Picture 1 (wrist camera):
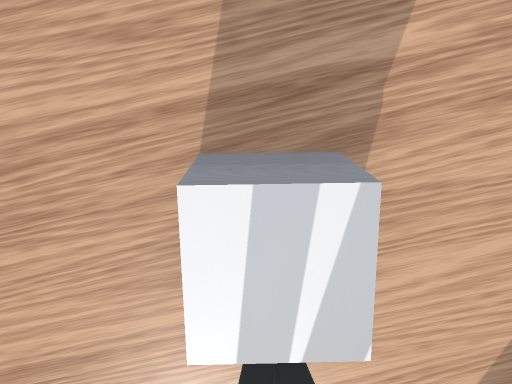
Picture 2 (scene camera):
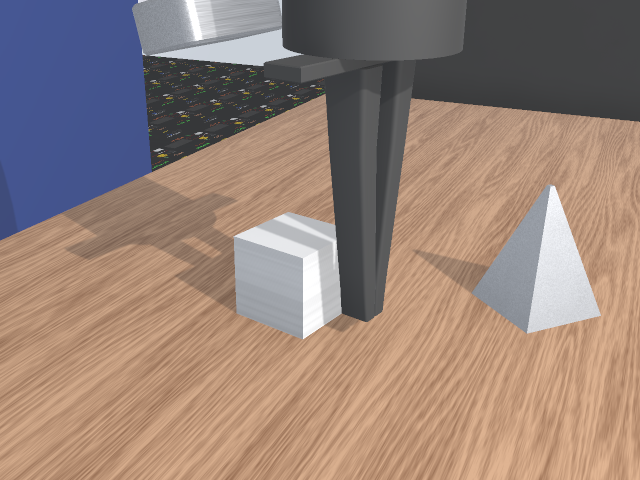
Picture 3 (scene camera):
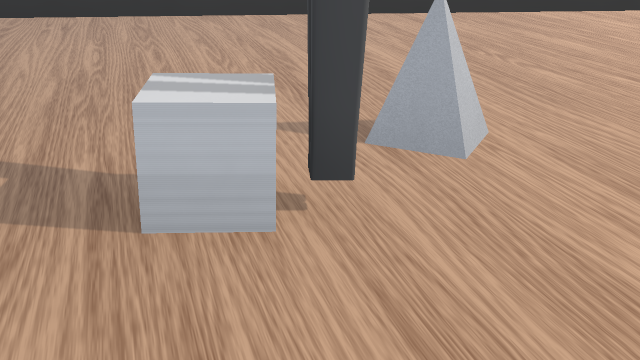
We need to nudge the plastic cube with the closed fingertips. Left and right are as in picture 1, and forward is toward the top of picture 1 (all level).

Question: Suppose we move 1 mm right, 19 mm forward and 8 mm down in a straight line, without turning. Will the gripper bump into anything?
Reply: Yes
